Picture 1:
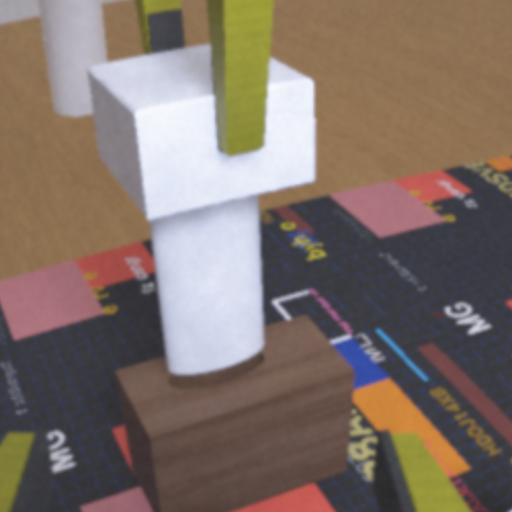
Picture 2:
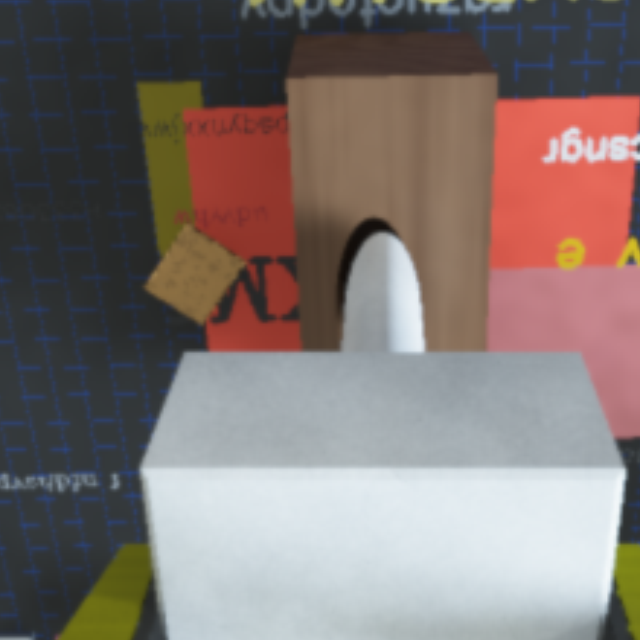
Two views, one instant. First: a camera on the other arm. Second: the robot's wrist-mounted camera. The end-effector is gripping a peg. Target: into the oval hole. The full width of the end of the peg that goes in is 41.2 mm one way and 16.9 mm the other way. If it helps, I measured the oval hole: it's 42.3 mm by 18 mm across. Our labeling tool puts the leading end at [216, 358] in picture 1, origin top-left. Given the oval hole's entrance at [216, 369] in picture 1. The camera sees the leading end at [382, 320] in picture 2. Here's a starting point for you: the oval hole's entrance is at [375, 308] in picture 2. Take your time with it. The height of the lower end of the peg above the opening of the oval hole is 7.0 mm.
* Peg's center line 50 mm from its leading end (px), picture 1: [207, 250]
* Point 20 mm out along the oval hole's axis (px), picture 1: [214, 330]
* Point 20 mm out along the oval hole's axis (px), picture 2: [377, 342]
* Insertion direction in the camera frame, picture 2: [-0.03, -0.52, 0.86]
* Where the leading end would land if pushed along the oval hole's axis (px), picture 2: [381, 309]
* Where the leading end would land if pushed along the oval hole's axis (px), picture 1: [217, 371]

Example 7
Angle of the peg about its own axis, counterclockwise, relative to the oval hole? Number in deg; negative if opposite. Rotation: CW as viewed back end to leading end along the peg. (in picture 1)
-0.6

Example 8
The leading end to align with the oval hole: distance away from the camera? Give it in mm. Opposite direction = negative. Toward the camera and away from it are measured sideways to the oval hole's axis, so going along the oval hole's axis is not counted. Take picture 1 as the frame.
2

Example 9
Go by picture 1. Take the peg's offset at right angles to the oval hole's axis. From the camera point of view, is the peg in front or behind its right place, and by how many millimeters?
In front, 2 mm

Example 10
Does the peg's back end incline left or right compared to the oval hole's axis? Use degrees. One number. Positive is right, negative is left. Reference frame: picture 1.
-0.8

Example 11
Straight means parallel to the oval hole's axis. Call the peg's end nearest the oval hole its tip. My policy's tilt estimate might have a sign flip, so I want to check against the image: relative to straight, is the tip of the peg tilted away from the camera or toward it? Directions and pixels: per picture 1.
The tip is tilted toward the camera.

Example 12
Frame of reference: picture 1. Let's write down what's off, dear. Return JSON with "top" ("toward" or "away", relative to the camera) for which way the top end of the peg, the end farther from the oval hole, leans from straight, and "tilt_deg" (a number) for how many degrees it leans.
{"top": "away", "tilt_deg": 1.6}

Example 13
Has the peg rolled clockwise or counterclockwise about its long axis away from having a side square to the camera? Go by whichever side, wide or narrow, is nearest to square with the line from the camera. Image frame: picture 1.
Counterclockwise
